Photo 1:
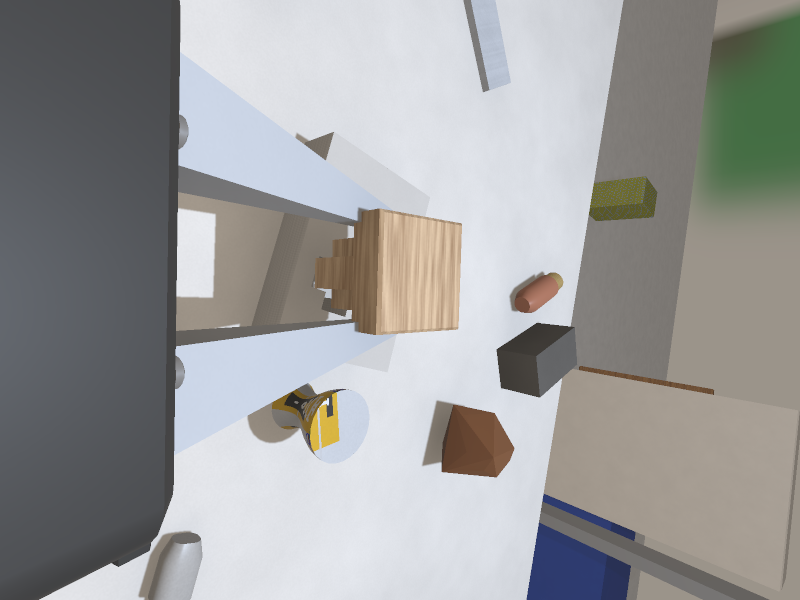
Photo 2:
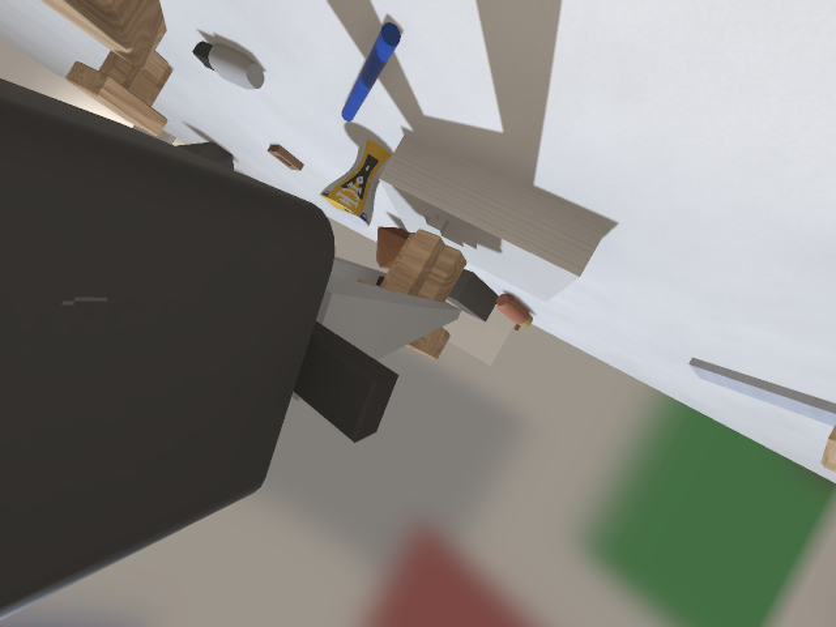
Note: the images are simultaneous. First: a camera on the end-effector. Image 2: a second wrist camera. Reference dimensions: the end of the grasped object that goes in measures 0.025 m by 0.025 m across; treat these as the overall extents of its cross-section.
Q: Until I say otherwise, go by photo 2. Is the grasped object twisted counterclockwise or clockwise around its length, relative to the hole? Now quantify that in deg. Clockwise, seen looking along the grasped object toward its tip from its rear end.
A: counterclockwise, 16°
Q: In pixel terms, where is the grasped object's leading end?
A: [439, 246]
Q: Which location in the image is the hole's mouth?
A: [450, 231]
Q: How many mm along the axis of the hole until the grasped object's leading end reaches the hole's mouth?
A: 9.6 mm
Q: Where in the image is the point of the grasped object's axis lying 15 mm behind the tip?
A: [422, 276]
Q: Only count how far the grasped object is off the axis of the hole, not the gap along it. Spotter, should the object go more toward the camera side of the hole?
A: No
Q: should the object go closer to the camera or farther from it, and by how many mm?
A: farther from the camera, 7.3 mm
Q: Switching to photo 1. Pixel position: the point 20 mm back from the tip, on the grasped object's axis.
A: [376, 274]
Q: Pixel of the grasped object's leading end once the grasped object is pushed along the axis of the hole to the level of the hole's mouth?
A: [328, 274]
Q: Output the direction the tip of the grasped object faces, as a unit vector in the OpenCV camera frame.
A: [-0.66, -0.04, 0.75]
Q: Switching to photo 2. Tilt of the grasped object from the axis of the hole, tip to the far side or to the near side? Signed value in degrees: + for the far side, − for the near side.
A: 3
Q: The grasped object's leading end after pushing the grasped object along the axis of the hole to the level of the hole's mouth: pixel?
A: [450, 226]
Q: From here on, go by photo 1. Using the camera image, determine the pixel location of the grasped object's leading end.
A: [342, 274]
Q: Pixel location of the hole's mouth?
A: [341, 281]
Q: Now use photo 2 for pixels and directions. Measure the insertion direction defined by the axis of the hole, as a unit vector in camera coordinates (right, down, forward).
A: [0.50, -0.87, 0.02]
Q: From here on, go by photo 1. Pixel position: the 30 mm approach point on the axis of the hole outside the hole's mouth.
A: [393, 284]
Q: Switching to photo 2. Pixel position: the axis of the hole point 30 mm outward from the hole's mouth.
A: [417, 290]
